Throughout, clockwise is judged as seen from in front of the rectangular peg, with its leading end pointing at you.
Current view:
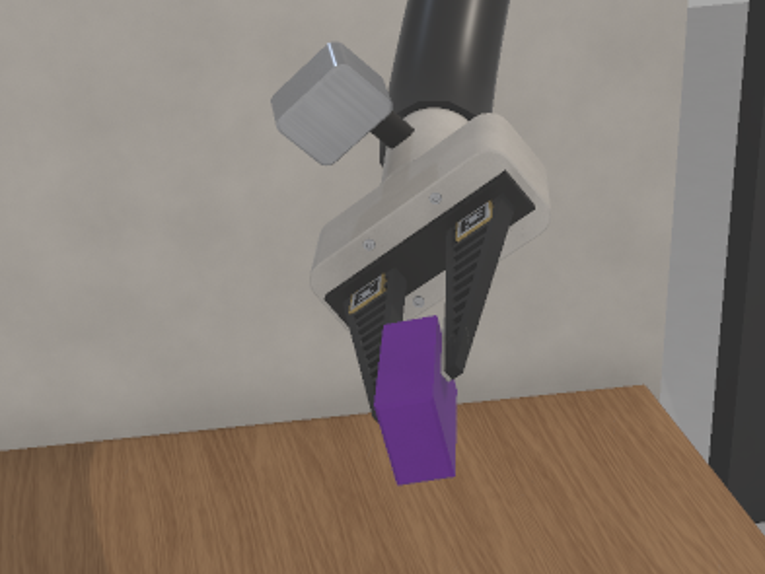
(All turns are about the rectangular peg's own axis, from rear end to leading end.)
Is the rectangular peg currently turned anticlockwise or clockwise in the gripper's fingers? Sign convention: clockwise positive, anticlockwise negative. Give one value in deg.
24
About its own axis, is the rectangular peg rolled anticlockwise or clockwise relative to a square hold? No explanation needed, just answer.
clockwise
